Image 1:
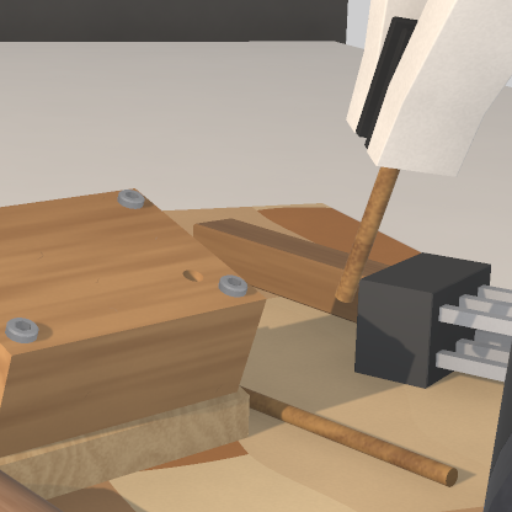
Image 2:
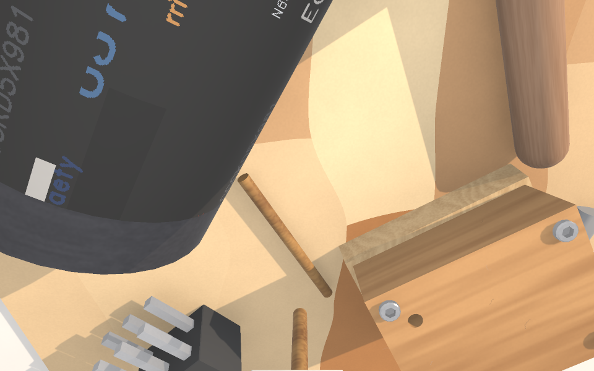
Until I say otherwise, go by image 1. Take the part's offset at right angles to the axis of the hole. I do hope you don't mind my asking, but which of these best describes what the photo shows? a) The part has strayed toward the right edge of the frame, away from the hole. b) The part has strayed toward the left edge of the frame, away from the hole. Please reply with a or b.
a

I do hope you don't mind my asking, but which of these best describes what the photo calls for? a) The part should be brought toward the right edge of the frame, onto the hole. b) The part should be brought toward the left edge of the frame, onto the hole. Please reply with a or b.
b

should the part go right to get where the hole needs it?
no

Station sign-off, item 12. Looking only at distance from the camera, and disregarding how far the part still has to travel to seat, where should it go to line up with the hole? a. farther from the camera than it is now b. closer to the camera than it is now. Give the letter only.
b
